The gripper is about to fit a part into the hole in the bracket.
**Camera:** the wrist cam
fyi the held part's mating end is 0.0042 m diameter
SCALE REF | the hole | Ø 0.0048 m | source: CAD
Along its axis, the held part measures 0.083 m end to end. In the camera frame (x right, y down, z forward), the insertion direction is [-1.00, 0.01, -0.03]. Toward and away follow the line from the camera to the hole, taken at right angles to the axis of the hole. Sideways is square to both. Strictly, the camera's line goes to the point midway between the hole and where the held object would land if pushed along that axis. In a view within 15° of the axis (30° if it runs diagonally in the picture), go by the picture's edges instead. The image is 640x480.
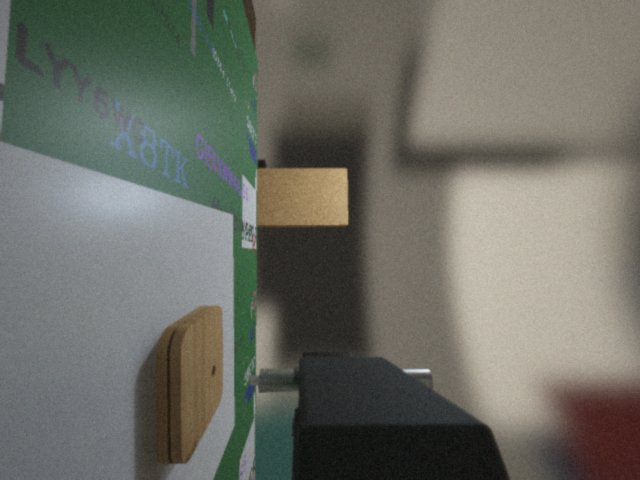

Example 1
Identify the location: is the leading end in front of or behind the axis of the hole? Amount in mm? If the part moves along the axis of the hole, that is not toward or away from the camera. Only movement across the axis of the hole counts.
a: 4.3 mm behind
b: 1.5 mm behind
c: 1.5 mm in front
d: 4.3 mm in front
a
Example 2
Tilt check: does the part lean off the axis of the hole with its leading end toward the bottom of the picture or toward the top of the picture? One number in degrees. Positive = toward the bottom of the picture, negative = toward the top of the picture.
-1
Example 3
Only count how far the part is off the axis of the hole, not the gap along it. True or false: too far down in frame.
True
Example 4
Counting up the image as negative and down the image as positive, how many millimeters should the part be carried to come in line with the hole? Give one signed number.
-4.1 mm
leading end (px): [250, 380]
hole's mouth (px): [213, 371]
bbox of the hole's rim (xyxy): [211, 365, 215, 377]
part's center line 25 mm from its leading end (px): [304, 380]
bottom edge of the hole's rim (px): [212, 377]
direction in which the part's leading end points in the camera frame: [-1.00, -0.01, -0.02]
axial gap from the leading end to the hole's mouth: 16.0 mm
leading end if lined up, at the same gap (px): [249, 370]
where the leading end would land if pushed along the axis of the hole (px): [215, 381]
